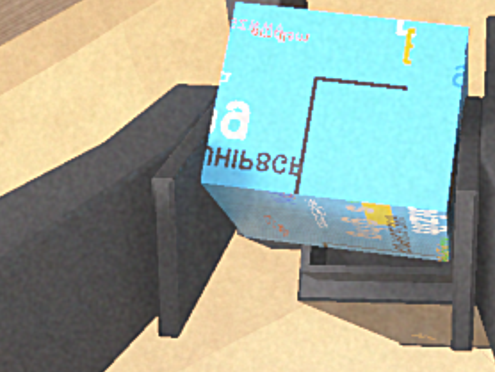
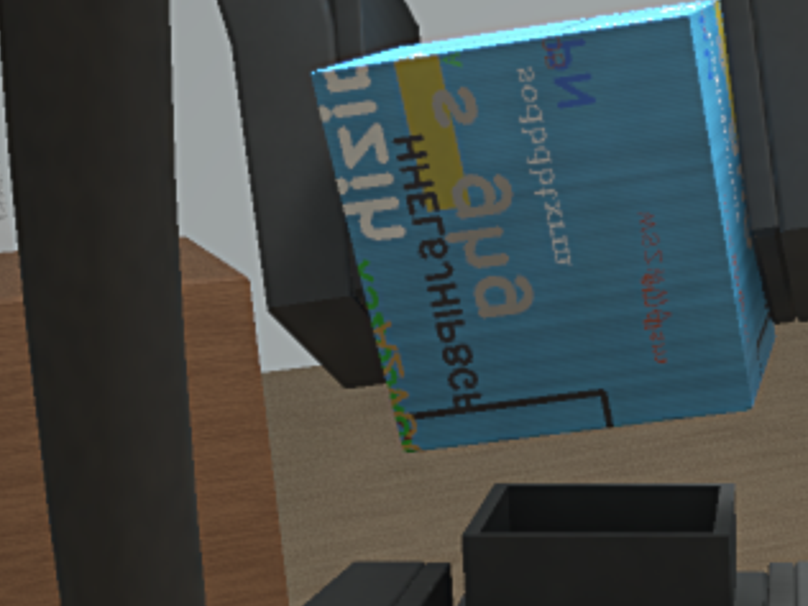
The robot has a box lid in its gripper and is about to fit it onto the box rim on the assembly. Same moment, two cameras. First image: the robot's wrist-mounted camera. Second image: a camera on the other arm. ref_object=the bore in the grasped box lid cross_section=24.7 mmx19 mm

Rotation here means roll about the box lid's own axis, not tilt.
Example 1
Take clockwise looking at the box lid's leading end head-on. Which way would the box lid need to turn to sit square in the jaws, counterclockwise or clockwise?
clockwise
